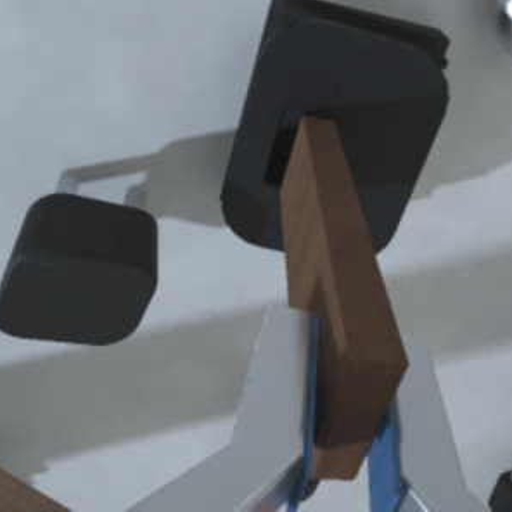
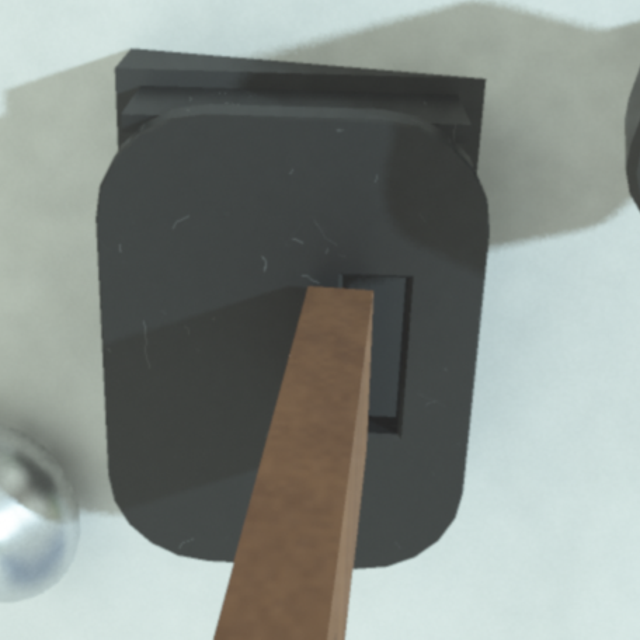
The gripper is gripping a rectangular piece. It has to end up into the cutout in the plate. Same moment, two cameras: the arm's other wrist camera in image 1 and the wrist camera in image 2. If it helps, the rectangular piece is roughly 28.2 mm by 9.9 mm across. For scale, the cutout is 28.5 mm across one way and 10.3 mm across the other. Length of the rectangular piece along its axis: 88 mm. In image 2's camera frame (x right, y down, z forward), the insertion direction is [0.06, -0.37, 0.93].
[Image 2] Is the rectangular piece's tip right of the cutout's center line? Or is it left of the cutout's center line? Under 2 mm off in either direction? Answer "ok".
Left
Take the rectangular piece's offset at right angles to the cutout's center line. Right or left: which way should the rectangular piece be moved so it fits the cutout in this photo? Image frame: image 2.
right
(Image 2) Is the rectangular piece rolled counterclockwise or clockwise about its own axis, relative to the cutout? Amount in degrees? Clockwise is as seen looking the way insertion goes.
Counterclockwise, 1°
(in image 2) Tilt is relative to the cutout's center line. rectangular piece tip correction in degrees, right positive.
-5
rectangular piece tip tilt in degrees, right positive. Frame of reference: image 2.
5
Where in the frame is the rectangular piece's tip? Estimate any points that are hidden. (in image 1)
[306, 156]
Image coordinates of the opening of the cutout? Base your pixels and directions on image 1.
[290, 149]
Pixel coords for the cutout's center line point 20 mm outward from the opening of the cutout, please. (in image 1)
[288, 183]
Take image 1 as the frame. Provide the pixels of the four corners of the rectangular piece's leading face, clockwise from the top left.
[305, 117], [328, 122], [306, 191], [284, 188]
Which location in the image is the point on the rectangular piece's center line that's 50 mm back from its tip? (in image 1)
[325, 267]
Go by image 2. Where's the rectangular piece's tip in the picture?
[338, 365]
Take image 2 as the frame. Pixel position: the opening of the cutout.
[371, 359]
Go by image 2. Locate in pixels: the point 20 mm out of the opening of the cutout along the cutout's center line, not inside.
[375, 428]
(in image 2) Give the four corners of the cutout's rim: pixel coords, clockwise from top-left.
[342, 277], [409, 279], [397, 436], [335, 433]
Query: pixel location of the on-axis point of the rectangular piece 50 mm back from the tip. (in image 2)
[300, 579]
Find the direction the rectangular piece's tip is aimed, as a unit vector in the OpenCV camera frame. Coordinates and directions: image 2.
[0.16, -0.36, 0.92]
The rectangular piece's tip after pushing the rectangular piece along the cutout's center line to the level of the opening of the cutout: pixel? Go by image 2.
[338, 359]
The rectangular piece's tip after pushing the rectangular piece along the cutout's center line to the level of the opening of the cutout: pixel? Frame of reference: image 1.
[306, 152]
